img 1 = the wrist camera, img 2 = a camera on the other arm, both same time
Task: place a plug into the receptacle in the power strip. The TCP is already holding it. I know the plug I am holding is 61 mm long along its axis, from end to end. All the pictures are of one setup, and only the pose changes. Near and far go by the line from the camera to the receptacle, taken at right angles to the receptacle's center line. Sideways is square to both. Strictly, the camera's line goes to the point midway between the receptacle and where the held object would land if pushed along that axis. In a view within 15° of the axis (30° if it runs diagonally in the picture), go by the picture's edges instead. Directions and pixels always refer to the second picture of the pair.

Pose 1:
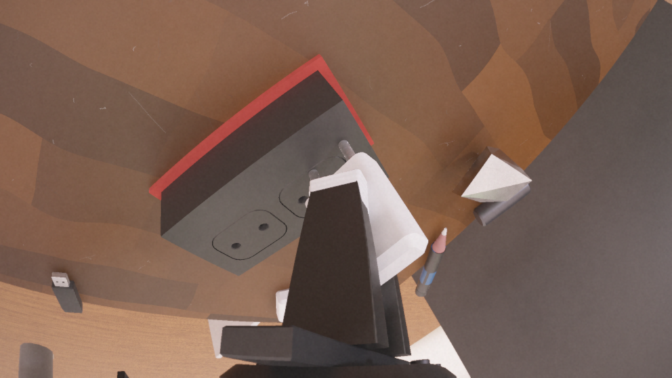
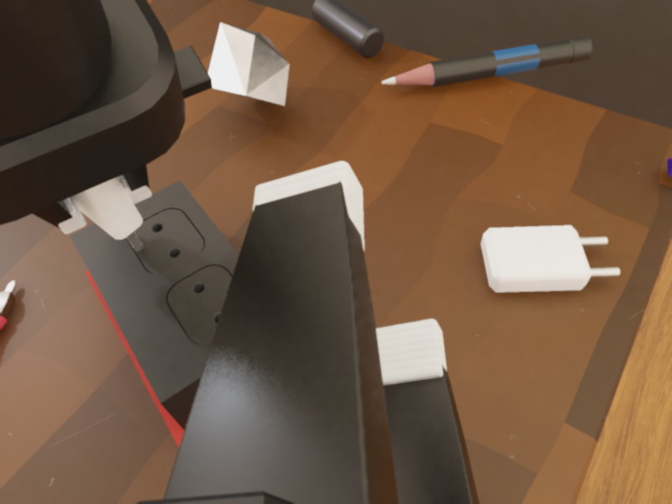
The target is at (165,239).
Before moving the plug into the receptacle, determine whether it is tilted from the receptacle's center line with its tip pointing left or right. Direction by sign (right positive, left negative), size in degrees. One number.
2

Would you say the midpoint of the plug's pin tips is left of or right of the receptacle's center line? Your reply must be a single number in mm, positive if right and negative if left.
-15

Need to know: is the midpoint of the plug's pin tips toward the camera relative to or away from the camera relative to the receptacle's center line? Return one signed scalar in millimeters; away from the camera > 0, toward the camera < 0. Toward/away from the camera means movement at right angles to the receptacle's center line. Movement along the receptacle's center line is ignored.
12

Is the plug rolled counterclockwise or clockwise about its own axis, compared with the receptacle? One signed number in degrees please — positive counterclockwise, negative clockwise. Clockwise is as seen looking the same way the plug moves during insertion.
14

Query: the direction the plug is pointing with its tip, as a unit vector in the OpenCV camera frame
[0.07, 0.57, 0.82]

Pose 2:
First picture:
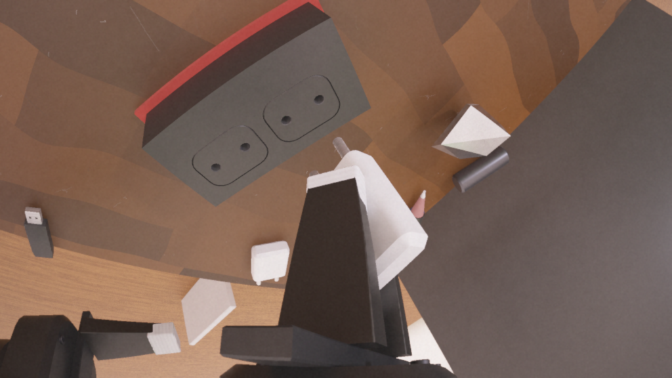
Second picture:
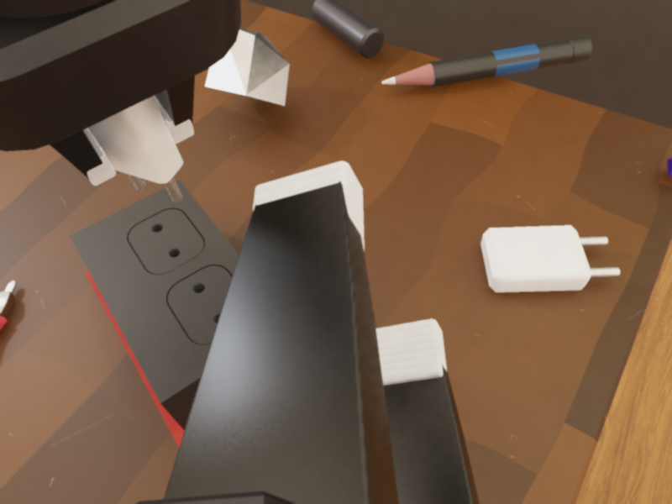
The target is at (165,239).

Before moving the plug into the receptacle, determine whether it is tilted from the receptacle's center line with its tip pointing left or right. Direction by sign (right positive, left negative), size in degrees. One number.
3

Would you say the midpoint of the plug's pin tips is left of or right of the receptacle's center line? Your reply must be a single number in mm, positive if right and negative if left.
6

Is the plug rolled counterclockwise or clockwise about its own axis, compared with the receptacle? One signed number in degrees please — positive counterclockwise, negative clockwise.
29

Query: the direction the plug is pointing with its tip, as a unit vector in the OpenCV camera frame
[0.09, 0.58, 0.81]

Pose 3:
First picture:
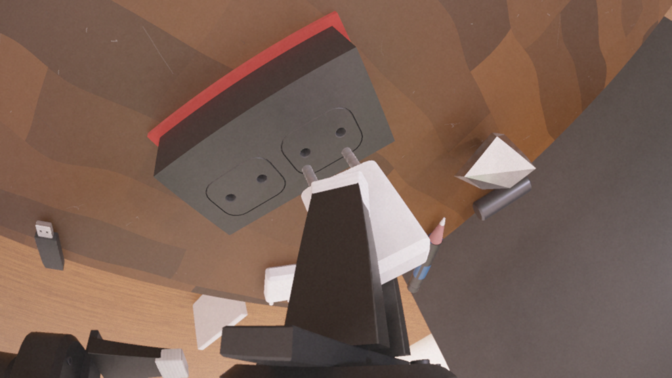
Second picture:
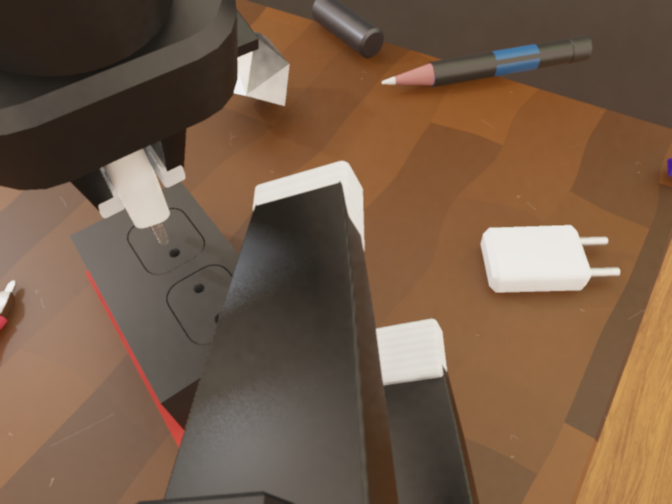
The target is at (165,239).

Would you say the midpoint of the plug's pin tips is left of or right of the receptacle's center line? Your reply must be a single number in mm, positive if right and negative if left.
0

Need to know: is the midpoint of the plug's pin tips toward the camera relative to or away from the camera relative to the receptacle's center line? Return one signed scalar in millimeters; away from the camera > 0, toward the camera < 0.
-2

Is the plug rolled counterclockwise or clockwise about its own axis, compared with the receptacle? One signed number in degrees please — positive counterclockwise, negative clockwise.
-11

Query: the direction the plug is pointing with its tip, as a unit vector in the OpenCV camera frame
[0.07, 0.64, 0.77]

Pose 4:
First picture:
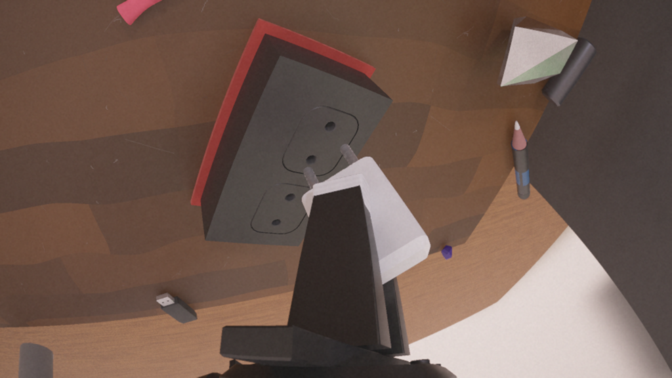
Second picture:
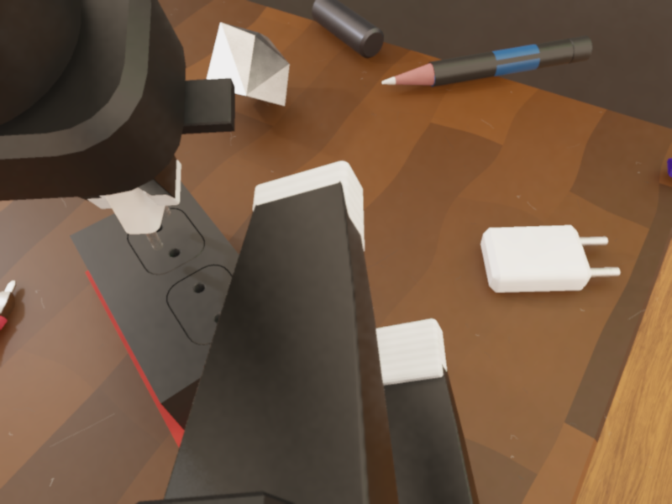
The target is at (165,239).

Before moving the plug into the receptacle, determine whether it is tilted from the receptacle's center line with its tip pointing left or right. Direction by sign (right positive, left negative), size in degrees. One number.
0

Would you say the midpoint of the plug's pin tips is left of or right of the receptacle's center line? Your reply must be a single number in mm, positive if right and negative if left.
1

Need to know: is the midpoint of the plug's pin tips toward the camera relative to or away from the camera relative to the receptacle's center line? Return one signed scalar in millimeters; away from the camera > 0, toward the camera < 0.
-2

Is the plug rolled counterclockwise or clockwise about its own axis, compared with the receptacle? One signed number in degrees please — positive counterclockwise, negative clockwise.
-35

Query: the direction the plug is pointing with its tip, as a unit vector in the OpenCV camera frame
[0.05, 0.60, 0.80]

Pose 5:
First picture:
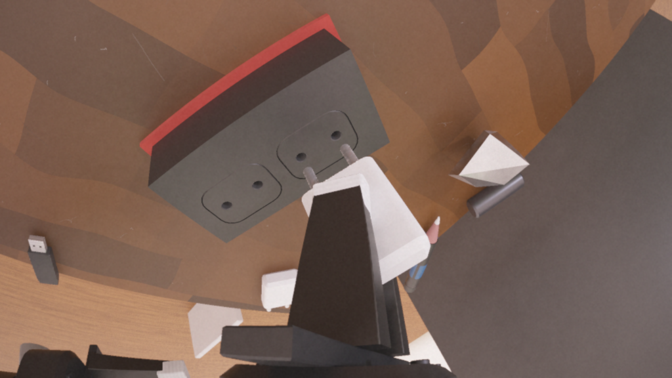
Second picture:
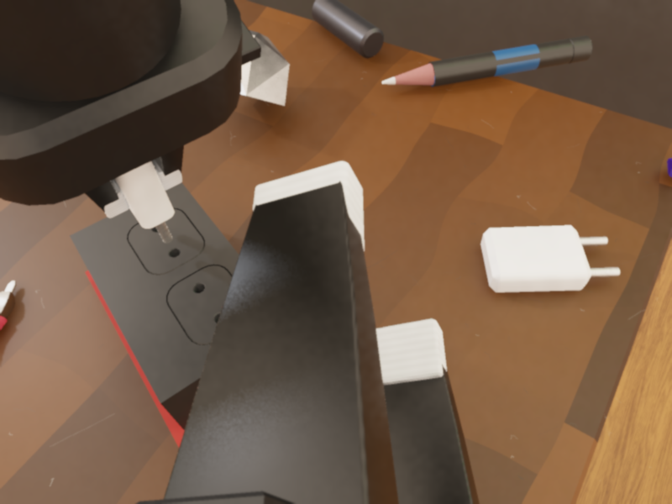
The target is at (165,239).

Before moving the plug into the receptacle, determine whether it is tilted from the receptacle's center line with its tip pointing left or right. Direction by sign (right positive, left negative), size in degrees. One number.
0

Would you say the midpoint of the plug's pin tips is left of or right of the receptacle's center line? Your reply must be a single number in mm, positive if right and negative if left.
0

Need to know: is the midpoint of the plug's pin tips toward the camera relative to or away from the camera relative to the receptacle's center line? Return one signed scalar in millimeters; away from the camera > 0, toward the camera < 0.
0

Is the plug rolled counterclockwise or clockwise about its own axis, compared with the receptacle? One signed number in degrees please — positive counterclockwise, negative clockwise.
0

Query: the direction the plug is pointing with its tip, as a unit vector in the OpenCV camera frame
[0.05, 0.60, 0.80]
